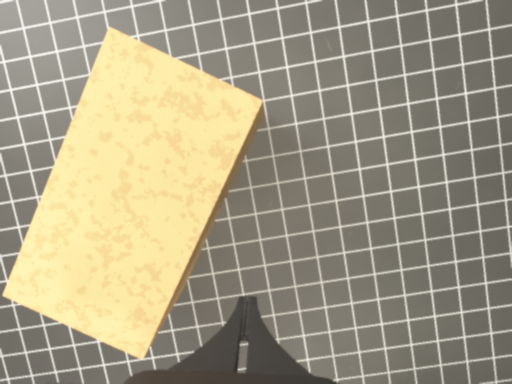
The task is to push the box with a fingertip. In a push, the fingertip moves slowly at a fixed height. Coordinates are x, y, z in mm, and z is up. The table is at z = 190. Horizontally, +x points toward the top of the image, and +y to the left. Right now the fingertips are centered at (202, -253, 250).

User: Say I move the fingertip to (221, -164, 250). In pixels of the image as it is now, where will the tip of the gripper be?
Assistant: (53, 257)

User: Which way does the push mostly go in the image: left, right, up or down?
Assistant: left

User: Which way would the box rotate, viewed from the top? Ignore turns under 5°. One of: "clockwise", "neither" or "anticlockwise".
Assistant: clockwise
